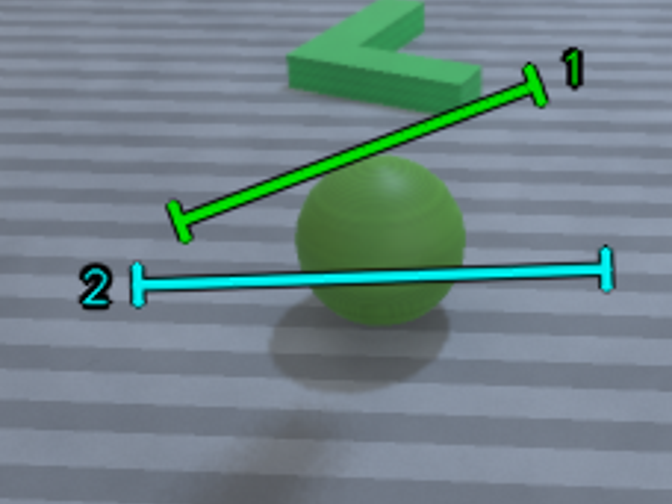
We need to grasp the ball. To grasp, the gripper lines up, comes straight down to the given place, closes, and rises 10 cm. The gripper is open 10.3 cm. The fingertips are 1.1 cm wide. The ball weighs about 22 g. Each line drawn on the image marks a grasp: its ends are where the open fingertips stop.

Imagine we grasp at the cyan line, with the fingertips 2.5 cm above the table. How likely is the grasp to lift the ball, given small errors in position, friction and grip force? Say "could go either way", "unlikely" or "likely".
unlikely
